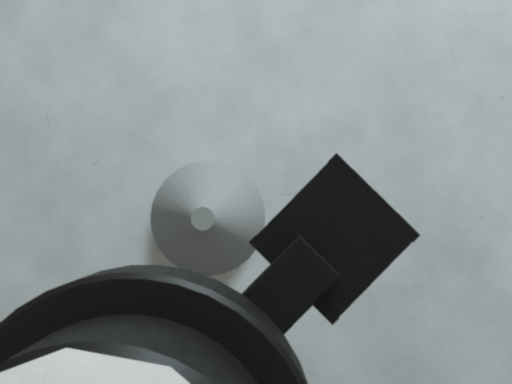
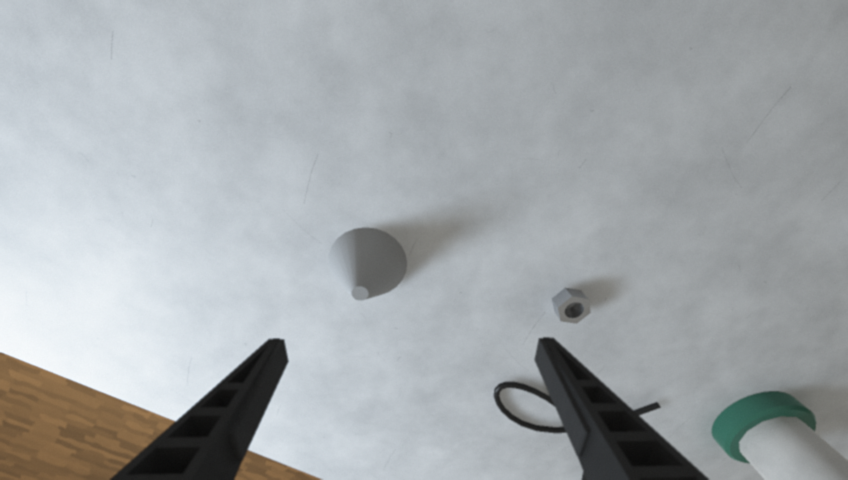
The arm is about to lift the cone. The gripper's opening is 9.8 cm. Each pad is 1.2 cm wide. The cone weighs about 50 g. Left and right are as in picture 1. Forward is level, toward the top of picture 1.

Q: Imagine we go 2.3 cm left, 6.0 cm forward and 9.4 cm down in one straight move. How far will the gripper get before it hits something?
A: All the way
